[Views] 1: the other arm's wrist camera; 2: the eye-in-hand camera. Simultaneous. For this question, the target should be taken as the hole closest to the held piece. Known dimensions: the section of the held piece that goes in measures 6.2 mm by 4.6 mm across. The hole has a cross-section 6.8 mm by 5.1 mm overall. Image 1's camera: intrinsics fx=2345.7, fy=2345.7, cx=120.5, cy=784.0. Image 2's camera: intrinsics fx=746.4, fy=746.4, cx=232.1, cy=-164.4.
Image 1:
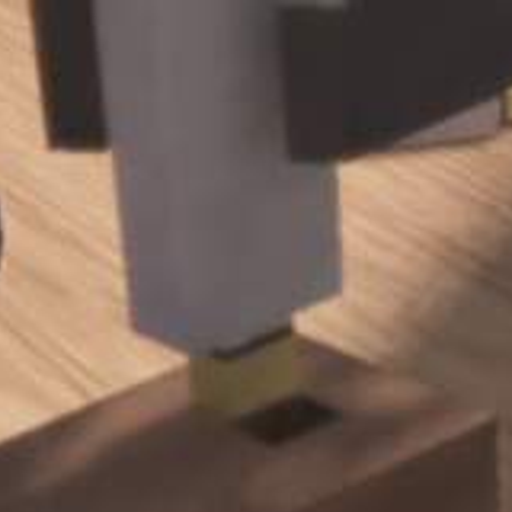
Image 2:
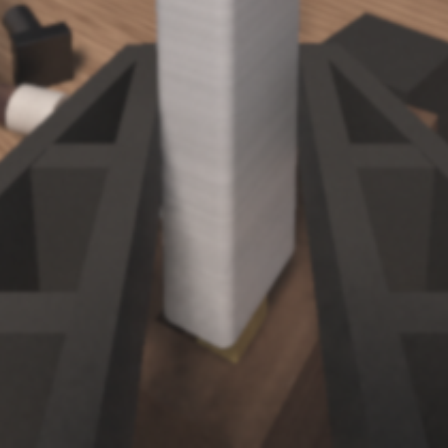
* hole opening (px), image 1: x=287, y=420
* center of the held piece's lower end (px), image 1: x=245, y=395
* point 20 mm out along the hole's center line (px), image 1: x=266, y=142
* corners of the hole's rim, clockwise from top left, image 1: x=226, y=425, x=300, y=393, x=348, y=414, x=273, y=448
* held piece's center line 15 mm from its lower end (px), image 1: x=228, y=194
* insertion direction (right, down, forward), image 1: [0.11, 0.82, 0.57]
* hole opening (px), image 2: x=192, y=307
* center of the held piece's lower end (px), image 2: x=232, y=330
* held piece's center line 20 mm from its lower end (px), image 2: x=232, y=162
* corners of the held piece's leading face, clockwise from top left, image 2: x=228, y=298, x=266, y=317, x=236, y=365, x=197, y=343
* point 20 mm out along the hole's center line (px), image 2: x=190, y=144
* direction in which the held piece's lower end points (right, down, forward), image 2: [0.00, 0.97, 0.25]
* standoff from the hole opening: 0.2 mm
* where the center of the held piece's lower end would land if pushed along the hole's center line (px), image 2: x=232, y=331
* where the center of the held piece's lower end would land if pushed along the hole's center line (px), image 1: x=245, y=396
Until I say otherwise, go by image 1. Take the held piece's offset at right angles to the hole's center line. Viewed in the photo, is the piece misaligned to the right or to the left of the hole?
Left
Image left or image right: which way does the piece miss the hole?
Image left
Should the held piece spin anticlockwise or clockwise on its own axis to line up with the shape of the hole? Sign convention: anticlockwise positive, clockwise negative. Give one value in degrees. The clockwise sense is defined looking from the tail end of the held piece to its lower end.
0
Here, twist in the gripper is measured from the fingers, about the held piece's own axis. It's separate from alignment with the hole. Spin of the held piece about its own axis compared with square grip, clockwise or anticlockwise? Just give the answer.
clockwise
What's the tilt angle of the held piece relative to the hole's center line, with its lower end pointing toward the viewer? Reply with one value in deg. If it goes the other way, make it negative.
0
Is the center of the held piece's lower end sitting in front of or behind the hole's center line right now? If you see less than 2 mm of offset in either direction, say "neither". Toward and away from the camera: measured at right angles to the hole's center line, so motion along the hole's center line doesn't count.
behind
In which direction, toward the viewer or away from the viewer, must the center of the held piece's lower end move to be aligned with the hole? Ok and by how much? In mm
4.3 mm toward
